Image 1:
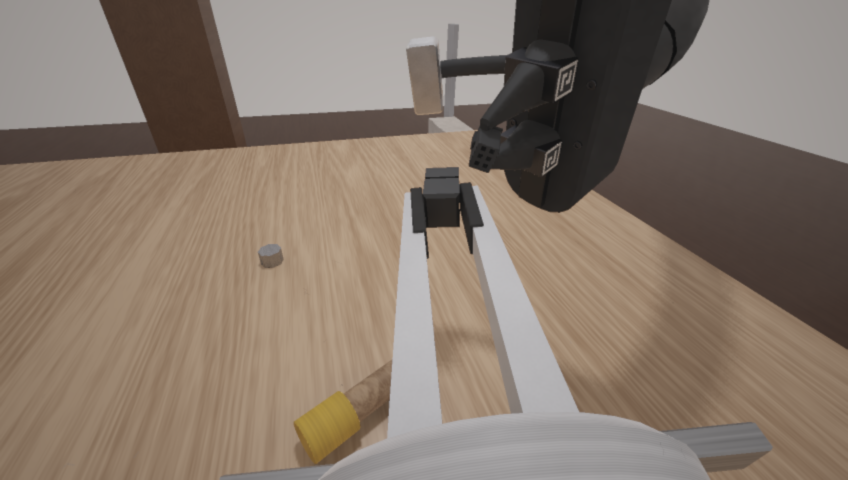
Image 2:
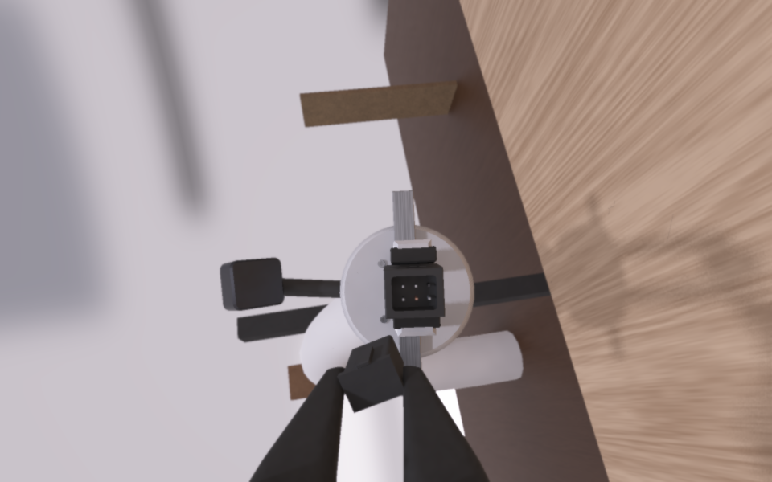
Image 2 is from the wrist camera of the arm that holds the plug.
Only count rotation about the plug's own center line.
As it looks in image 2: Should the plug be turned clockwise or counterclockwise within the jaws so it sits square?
clockwise
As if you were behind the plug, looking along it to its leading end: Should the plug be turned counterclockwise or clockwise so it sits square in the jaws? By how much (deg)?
clockwise, 20°
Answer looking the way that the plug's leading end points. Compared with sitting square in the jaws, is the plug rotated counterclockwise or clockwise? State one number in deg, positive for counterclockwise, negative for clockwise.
20
